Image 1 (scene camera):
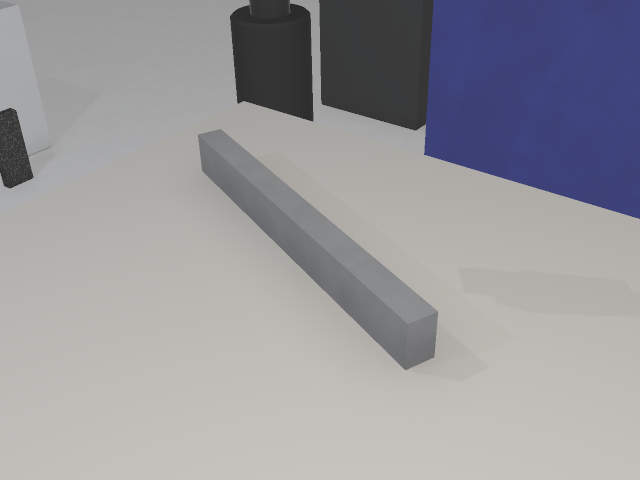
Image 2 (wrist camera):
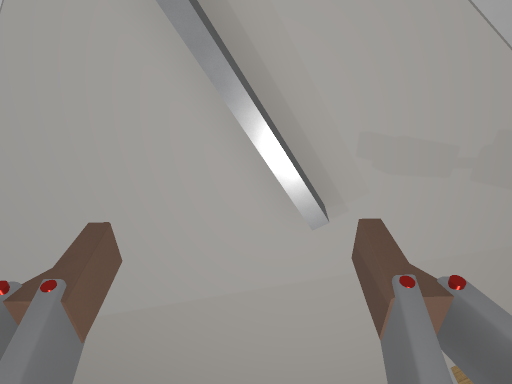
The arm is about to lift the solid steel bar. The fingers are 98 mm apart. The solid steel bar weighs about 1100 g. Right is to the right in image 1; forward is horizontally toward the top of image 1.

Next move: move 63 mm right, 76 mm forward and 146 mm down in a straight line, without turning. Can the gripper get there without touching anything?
Yes.
